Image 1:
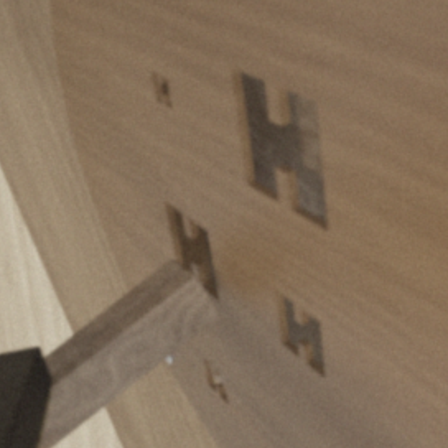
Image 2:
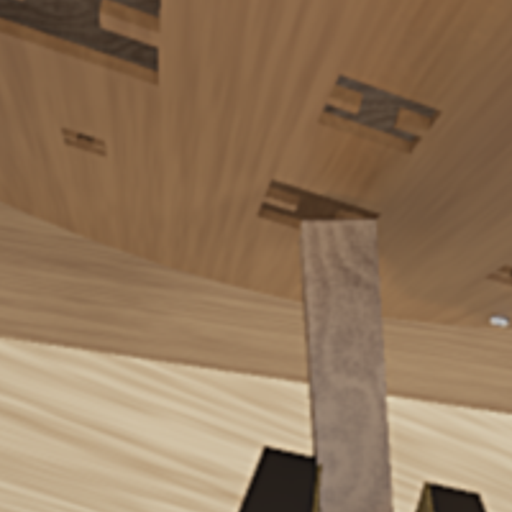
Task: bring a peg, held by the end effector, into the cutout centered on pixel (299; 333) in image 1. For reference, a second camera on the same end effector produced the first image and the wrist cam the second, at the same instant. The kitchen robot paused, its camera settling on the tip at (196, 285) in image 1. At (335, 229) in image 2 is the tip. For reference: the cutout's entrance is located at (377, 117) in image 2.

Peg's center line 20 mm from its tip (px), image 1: (122, 344)
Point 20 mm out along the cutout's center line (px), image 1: (206, 380)
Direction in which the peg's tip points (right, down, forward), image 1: [0.79, -0.61, 0.07]
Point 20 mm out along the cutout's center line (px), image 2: (343, 272)
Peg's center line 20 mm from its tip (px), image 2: (343, 355)
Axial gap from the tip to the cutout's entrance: 4.7 mm
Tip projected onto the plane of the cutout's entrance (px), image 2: (341, 201)
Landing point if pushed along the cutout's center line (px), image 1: (215, 277)
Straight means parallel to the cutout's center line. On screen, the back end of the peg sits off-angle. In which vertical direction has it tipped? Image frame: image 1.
Down
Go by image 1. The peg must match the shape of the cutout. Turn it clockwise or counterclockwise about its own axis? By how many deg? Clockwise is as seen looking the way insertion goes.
Clockwise, 8 deg
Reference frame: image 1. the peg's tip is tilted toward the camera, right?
yes
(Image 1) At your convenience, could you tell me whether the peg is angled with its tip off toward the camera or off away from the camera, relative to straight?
Toward
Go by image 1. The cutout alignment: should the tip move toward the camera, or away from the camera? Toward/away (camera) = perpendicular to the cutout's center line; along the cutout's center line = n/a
Toward
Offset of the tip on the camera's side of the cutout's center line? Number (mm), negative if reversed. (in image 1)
-23.6
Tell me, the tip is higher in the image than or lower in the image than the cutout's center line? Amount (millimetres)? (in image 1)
Higher, 17.0 mm
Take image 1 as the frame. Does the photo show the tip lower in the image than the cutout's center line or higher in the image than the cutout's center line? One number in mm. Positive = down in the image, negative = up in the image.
-17.0
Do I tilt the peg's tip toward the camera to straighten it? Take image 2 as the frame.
No.
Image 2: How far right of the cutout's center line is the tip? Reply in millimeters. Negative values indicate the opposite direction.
-2.3
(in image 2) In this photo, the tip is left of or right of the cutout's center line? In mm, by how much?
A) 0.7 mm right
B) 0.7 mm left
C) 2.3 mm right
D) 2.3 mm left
D
